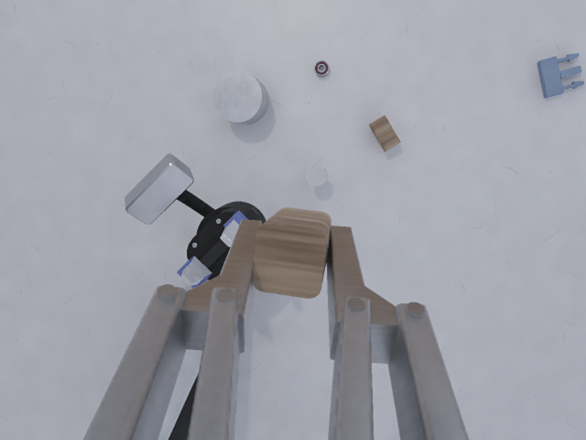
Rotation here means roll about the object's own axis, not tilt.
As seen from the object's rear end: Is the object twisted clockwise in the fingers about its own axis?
Yes
